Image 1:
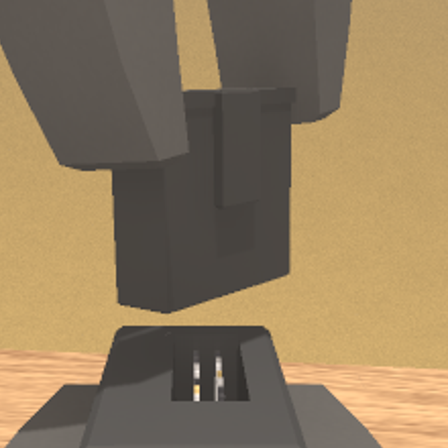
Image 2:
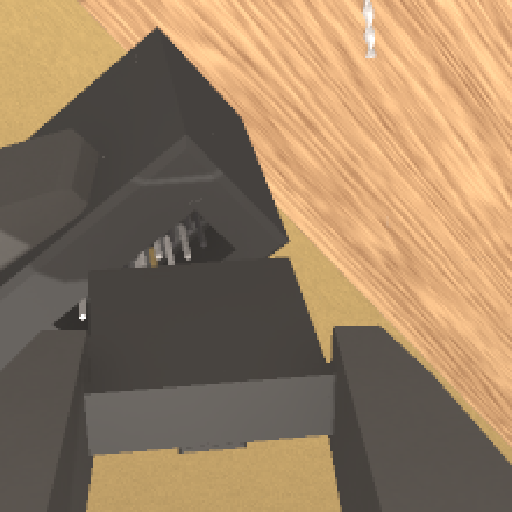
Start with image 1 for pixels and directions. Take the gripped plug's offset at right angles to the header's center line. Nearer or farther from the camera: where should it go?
nearer
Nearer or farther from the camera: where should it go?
nearer
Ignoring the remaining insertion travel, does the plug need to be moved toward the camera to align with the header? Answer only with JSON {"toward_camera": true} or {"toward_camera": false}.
{"toward_camera": true}
